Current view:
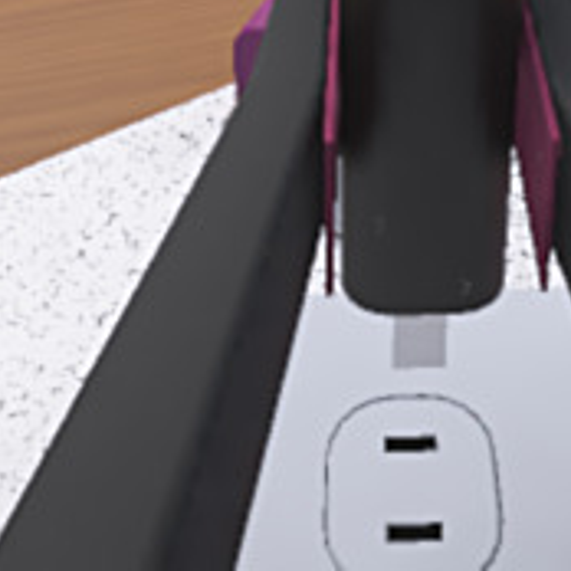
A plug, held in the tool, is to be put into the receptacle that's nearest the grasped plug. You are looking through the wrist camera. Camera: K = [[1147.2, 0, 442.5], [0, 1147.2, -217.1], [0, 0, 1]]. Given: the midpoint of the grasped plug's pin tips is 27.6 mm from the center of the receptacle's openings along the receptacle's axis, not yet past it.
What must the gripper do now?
It's lined up and straight, so slide it straight in.
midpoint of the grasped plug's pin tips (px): (416, 323)
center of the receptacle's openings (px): (412, 486)
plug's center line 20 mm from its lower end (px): (420, 192)
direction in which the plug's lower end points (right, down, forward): [-0.03, 0.94, 0.35]
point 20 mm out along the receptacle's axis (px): (415, 372)
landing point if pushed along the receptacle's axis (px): (412, 484)
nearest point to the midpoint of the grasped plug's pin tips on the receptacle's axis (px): (416, 325)
